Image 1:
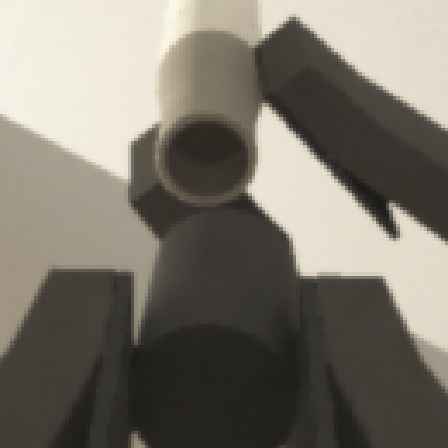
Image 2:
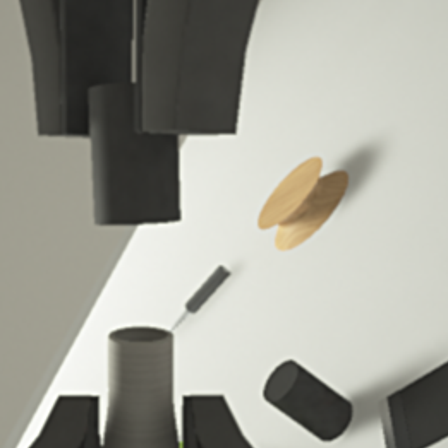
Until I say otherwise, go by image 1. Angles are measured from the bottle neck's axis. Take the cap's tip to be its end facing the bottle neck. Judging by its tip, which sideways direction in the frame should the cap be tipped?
Left

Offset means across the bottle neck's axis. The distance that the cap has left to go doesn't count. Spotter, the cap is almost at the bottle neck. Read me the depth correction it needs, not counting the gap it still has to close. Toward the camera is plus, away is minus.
+4.6 mm

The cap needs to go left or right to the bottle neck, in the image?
Left

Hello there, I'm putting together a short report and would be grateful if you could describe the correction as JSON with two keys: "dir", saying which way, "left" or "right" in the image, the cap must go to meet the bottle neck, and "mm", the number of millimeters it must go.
{"dir": "left", "mm": 3.3}
